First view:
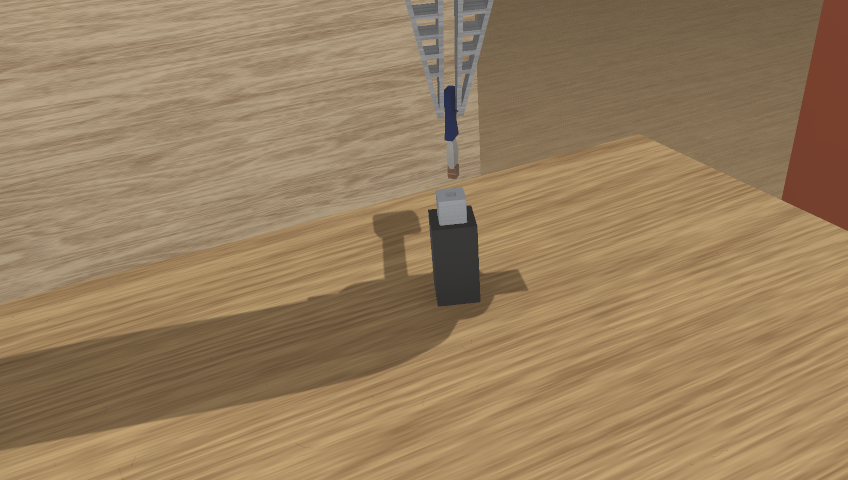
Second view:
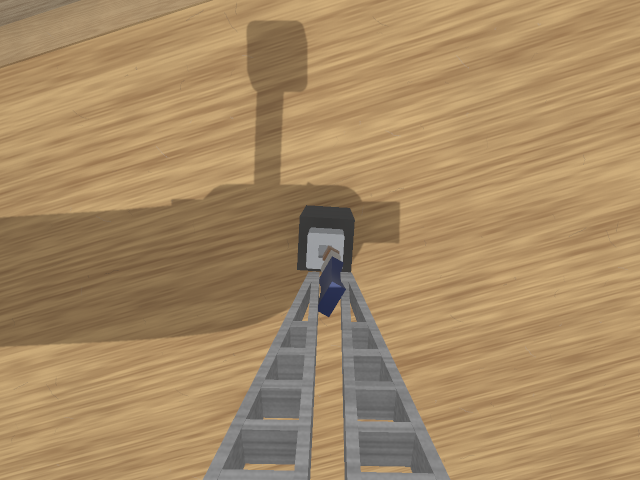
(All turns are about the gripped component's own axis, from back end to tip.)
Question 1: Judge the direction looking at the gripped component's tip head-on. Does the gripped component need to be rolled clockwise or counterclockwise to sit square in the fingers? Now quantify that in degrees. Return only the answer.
29° clockwise

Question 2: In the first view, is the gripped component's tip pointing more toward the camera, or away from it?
Away
